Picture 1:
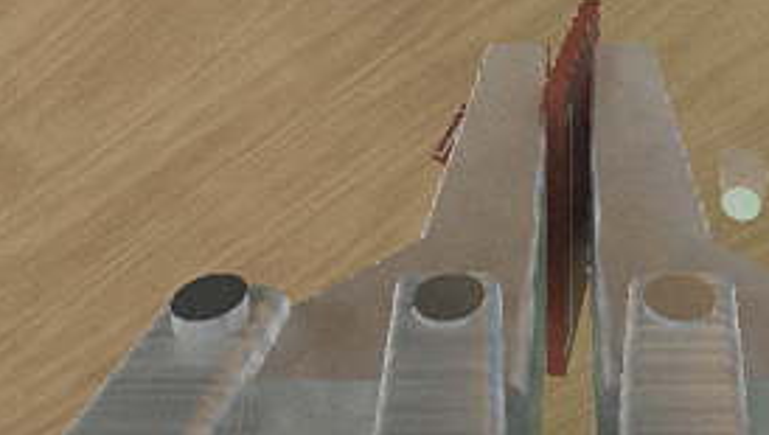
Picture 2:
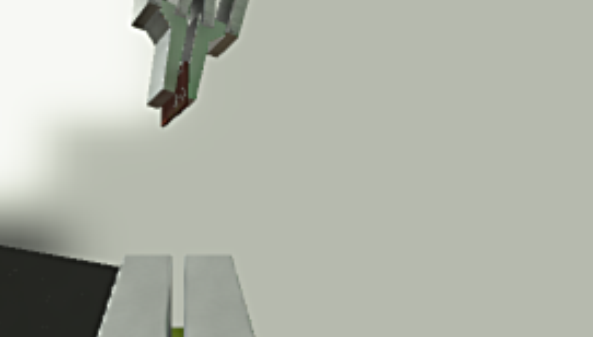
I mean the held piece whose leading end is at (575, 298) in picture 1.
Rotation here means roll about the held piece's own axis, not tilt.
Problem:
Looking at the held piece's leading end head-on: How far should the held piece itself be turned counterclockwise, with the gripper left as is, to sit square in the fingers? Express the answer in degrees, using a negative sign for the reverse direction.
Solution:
-9

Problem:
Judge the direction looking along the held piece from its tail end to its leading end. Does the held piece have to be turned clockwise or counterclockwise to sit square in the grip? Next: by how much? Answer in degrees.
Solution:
9° counterclockwise

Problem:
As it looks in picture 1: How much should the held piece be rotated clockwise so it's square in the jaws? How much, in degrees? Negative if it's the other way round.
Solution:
-9
